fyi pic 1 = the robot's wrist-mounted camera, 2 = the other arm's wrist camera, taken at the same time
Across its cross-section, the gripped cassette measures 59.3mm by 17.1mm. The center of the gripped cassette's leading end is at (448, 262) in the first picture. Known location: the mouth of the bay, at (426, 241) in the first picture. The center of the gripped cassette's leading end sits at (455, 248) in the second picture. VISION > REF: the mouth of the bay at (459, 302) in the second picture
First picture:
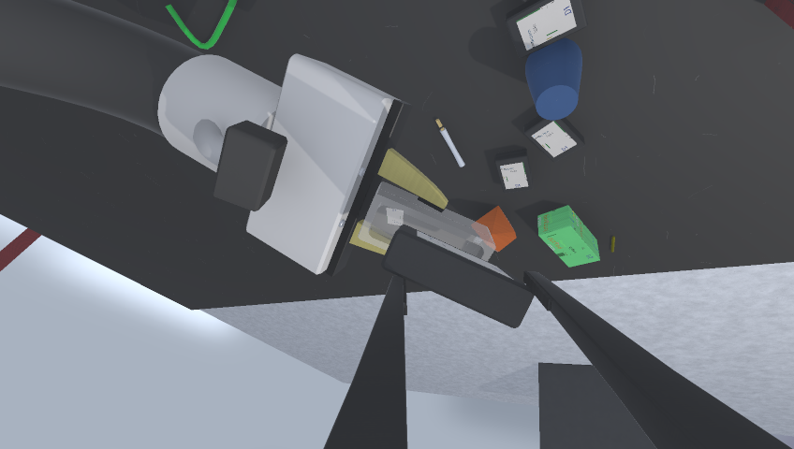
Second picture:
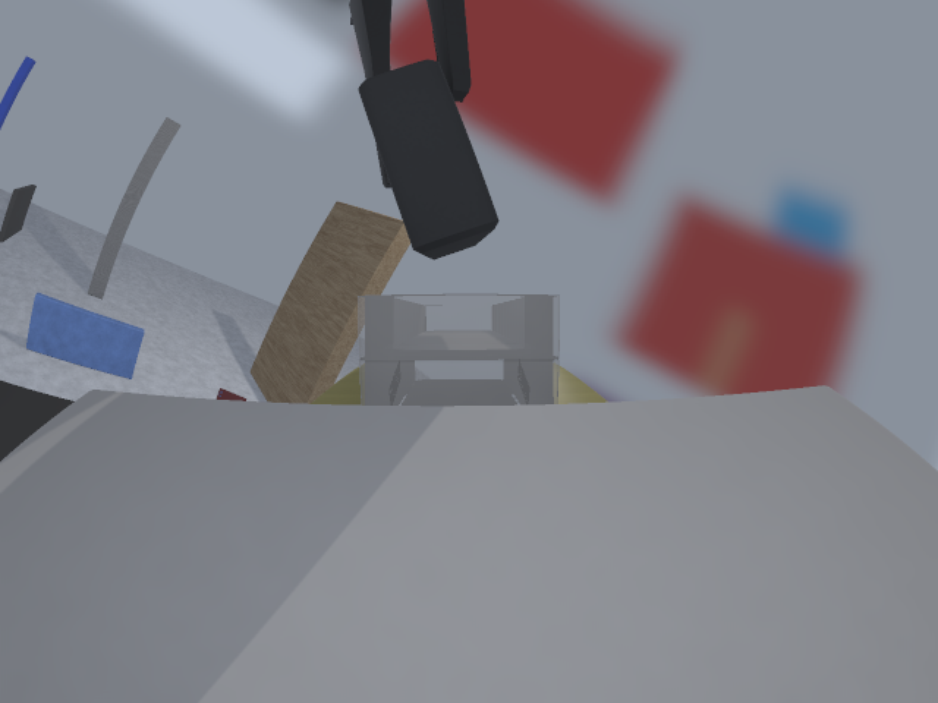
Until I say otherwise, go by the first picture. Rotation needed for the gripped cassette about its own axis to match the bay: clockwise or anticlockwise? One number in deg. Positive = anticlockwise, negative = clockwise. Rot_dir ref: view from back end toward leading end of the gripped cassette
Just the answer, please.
0
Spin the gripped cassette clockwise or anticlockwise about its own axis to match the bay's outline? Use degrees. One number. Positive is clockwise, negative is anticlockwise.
0
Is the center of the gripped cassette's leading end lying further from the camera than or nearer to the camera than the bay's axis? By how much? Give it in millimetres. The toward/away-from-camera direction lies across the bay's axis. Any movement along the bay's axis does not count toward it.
further, 5.0 mm
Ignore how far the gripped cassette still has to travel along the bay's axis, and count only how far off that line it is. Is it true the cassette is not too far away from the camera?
No
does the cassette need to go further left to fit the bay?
yes
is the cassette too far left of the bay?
no
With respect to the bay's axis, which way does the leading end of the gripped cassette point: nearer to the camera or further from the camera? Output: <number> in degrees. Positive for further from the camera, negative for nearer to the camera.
20
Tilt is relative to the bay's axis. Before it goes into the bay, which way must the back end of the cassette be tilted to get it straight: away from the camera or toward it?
The back end must be tilted 20° away from the camera.
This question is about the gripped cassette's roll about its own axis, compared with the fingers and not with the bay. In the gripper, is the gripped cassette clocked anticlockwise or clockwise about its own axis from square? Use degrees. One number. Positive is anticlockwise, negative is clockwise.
-26
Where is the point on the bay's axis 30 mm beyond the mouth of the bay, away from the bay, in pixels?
(426, 271)
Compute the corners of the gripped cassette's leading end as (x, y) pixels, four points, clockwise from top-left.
(402, 226), (506, 272), (493, 298), (391, 252)
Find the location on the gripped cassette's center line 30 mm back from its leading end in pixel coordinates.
(455, 275)
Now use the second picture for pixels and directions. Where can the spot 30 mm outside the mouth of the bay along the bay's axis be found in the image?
(459, 176)
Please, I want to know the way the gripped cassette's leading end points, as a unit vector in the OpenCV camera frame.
[0.32, 0.92, 0.23]
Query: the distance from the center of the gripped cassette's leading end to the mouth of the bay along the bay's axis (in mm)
14.5 mm
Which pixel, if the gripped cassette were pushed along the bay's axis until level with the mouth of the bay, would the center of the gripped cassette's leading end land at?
(455, 303)
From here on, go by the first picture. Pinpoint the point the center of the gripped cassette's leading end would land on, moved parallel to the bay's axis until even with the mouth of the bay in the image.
(446, 248)
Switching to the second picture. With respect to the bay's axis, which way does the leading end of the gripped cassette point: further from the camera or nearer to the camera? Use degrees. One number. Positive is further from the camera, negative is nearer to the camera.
7
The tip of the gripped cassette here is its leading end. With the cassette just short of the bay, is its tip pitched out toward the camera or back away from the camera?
Back away from the camera
